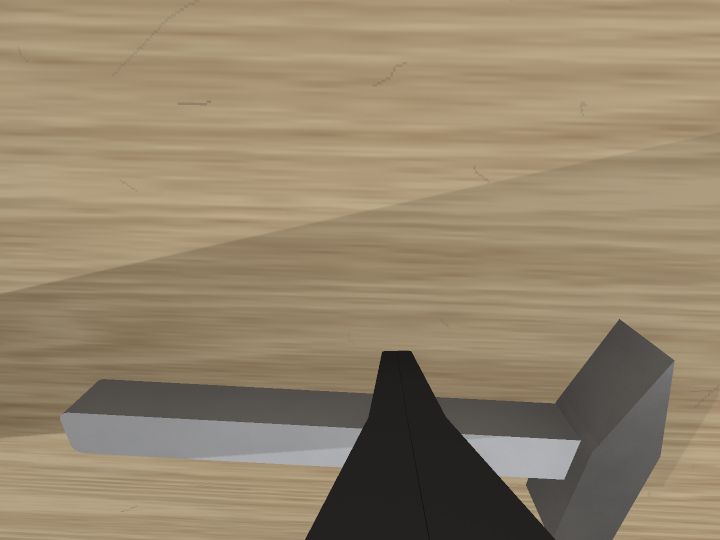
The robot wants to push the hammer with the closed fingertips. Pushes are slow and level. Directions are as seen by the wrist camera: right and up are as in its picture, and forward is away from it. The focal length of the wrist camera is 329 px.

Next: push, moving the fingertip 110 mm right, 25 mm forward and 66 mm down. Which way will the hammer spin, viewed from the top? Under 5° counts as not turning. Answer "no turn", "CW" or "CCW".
no turn
